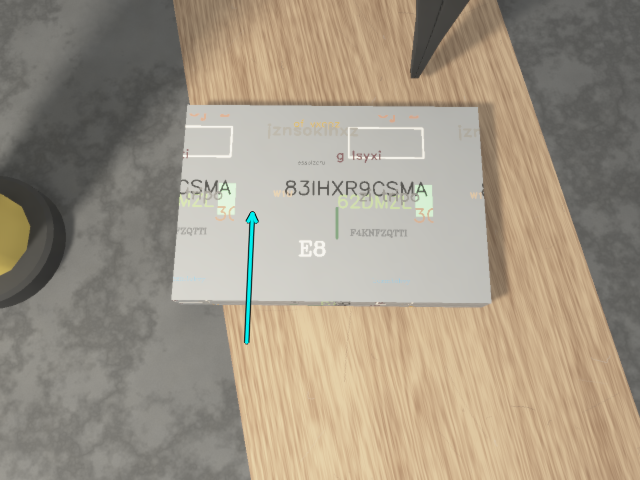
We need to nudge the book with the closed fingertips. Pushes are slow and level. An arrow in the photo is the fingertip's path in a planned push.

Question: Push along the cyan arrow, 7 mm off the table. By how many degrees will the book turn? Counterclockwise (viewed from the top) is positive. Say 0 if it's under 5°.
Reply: -24
